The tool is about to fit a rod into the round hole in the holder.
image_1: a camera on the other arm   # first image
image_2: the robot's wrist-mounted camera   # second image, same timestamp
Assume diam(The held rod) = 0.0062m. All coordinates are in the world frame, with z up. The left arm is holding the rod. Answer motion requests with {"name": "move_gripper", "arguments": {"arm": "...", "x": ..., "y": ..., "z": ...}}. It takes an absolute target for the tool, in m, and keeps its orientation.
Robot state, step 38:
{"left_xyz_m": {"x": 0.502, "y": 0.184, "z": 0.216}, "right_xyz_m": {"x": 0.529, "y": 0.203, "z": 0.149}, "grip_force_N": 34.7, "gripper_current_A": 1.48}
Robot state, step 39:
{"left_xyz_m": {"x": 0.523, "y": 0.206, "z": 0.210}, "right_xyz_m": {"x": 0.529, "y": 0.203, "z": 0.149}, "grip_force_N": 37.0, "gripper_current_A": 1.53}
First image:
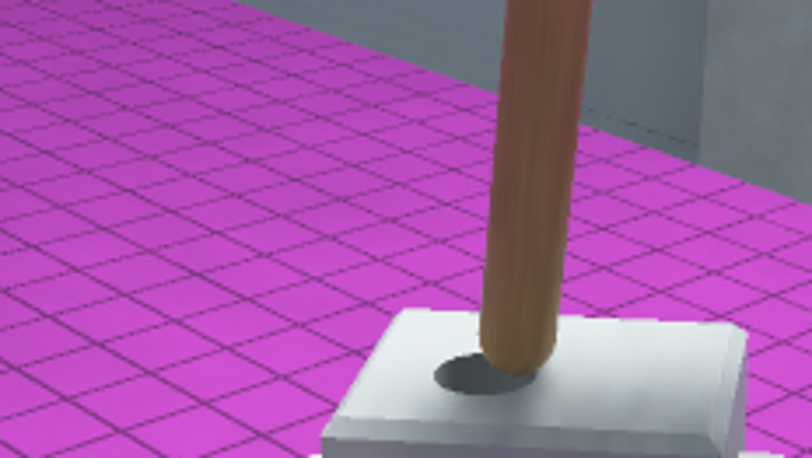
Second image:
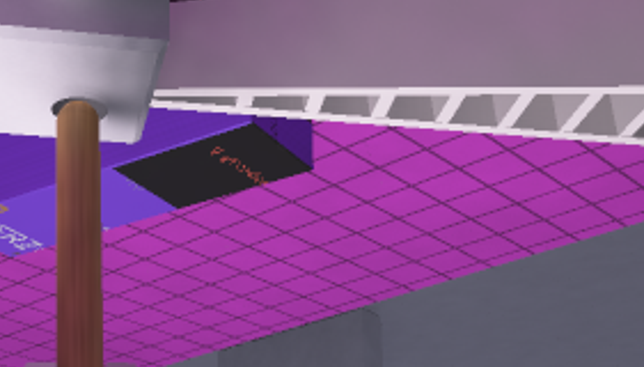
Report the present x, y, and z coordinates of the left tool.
{"x": 0.523, "y": 0.206, "z": 0.210}
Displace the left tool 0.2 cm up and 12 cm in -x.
{"name": "move_gripper", "arguments": {"arm": "left", "x": 0.403, "y": 0.206, "z": 0.212}}
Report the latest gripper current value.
1.53 A
